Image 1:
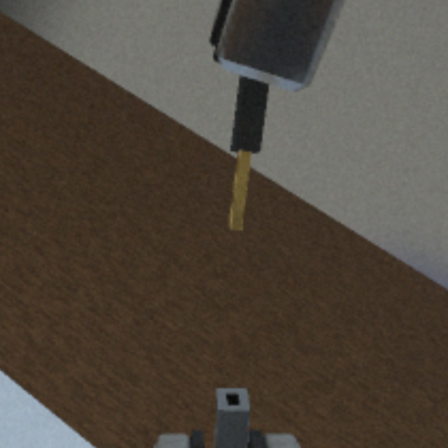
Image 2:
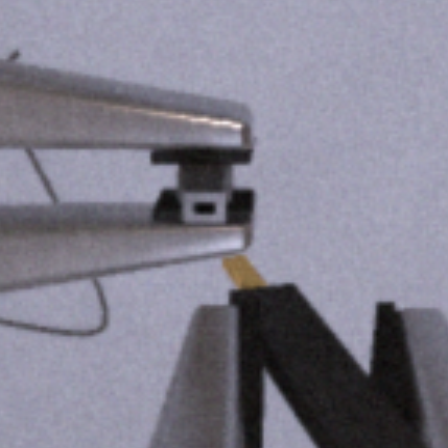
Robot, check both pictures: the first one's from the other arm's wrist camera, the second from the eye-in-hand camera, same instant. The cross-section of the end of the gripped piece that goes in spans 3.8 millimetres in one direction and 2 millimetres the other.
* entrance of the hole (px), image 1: [232, 399]
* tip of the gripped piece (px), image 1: [234, 229]
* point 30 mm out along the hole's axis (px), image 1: [241, 239]
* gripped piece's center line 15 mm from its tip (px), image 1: [246, 137]
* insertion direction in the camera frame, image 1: [0.00, 0.90, 0.44]
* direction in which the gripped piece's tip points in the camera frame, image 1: [-0.11, 0.98, 0.16]
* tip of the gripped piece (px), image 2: [234, 261]
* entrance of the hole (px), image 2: [204, 208]
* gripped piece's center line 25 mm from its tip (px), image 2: [290, 339]
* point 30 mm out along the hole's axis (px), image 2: [203, 266]
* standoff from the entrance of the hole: 30.1 mm
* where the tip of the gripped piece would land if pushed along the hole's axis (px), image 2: [231, 203]
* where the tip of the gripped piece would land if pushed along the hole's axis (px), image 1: [227, 385]

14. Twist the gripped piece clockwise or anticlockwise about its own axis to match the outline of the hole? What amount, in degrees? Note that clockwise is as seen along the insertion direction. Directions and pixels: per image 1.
Can't tell exactly from this view: somewhere between 10° clockwise and 24° anticlockwise. I'd look again from closer, or from another side.

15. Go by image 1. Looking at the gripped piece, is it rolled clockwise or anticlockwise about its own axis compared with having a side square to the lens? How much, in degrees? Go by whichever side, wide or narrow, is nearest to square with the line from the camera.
Can't tell exactly from this view: somewhere between 29° clockwise and 14° anticlockwise. A closer look or another angle would help.

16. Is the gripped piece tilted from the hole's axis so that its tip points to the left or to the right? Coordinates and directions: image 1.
left

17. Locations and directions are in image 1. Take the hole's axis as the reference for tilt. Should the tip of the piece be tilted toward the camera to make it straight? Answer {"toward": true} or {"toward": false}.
{"toward": false}

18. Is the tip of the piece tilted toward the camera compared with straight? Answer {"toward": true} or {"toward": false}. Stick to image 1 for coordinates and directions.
{"toward": true}

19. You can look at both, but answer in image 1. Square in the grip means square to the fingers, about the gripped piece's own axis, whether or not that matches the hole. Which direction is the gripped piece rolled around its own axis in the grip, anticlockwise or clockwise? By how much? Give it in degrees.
Unclear from this view: somewhere between 25° clockwise and 9° anticlockwise. A closer look or another angle would help.

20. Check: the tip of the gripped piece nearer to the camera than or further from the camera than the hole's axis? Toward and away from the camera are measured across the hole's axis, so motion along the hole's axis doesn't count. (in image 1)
further

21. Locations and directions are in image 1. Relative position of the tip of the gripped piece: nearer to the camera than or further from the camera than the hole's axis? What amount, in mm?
4.6 mm further

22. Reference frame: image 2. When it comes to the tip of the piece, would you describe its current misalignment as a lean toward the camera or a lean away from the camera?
Toward
